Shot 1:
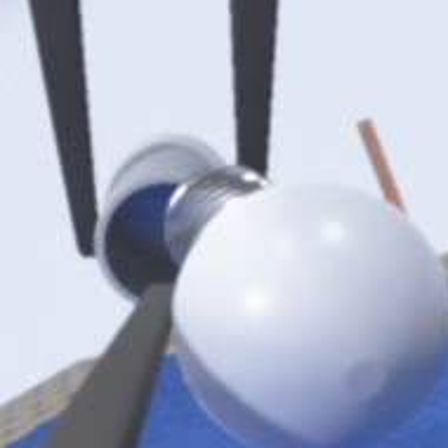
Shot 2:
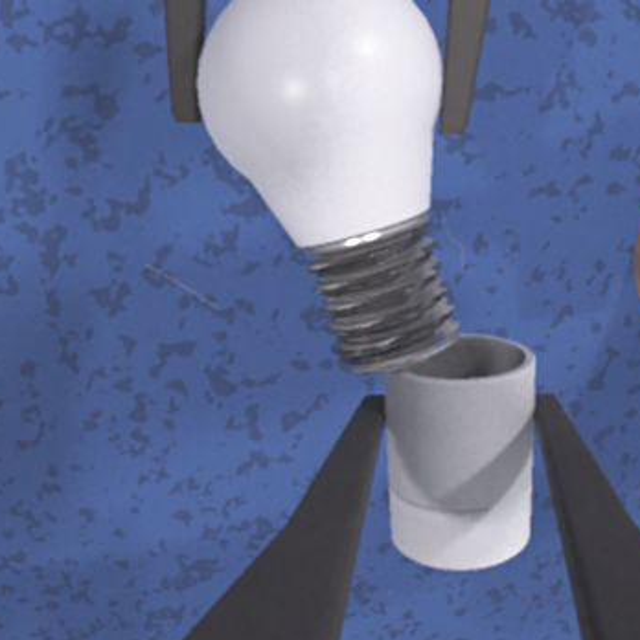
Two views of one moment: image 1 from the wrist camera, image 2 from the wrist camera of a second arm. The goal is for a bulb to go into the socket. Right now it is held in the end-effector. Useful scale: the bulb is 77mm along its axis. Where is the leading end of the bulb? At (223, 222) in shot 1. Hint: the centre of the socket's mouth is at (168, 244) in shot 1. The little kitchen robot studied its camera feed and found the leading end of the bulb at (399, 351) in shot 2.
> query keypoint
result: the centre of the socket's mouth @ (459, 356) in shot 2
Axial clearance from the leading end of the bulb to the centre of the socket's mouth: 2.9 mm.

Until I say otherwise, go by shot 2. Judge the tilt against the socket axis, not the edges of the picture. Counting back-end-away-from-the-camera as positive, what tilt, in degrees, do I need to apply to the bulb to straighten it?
-2 degrees

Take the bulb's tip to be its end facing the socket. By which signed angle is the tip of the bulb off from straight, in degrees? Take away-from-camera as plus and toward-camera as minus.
-2°

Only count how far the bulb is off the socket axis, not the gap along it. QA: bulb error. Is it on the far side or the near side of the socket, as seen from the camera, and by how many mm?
Near side, 4.7 mm

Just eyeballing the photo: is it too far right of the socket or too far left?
It's too far left.

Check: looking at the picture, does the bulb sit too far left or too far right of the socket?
Too far left

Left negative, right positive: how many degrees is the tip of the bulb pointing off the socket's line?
14°

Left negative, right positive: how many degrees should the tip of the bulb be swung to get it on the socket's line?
-14°
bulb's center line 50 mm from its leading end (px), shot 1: (303, 310)
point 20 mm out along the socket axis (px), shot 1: (166, 276)
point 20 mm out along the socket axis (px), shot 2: (457, 259)
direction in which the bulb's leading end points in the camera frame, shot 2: [0.26, 0.89, 0.37]
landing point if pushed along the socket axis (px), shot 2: (400, 365)
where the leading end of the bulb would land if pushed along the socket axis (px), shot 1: (222, 218)
